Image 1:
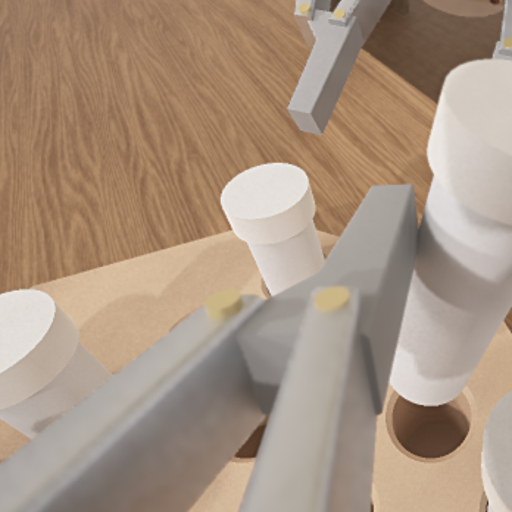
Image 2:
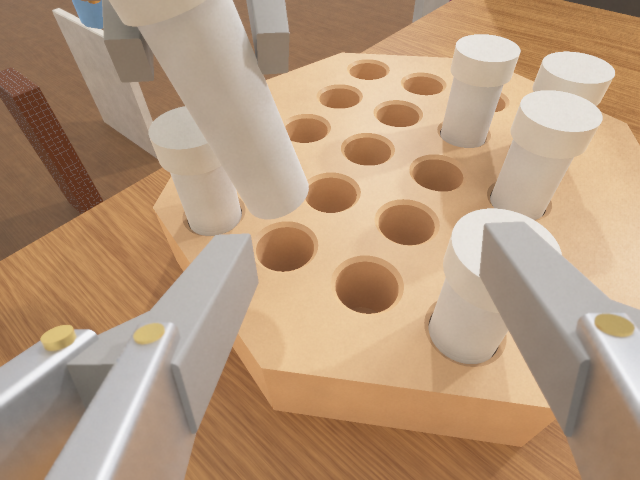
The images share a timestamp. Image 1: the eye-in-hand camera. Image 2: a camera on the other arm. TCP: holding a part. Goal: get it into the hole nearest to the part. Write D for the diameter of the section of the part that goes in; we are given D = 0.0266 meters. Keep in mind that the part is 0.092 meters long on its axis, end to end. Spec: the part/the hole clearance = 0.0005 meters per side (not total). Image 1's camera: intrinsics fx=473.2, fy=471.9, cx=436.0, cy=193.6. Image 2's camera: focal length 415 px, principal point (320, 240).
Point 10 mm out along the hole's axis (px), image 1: (429, 399)
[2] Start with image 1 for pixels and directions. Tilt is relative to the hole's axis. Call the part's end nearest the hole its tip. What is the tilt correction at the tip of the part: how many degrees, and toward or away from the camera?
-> 3.3° toward the camera
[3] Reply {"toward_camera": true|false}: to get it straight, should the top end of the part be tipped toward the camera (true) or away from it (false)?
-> {"toward_camera": false}
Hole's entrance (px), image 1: (431, 413)
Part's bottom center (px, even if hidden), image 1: (426, 362)
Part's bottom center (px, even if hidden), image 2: (278, 196)
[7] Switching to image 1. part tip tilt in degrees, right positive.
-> -14.4
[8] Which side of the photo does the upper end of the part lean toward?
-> The right.
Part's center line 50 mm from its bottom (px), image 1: (470, 259)
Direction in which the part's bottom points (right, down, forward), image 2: [0.27, 0.60, 0.75]
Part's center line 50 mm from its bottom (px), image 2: (224, 88)
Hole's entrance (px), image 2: (284, 245)
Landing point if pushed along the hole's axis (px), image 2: (285, 247)
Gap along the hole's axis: 32.4 mm
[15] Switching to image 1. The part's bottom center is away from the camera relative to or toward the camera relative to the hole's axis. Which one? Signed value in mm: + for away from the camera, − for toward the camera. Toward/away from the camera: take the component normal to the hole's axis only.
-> 0.9
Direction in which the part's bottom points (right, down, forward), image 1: [-0.22, 0.71, 0.67]
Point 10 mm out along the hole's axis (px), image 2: (282, 231)
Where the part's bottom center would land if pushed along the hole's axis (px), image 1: (431, 410)
